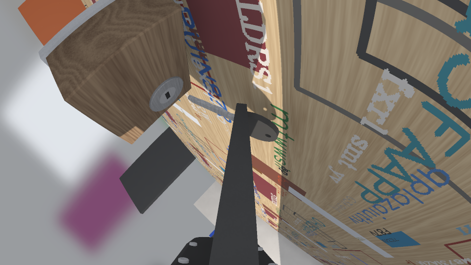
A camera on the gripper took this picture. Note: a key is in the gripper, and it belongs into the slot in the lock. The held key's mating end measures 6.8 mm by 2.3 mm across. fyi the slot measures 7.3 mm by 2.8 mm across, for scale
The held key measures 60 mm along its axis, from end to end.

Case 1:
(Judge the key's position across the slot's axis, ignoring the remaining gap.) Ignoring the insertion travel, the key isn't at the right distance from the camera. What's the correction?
Bring it closer to the camera.
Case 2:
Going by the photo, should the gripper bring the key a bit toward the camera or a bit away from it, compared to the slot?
A bit toward the camera, 6 mm.
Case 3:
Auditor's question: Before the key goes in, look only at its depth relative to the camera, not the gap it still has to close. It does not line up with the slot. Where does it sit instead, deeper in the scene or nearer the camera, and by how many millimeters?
Deeper in the scene, 6 mm
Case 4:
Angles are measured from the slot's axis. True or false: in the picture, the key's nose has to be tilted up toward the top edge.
True
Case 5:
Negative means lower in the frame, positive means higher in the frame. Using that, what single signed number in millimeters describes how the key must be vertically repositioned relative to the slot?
-8 mm
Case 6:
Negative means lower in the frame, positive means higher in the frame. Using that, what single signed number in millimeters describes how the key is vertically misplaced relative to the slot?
+8 mm
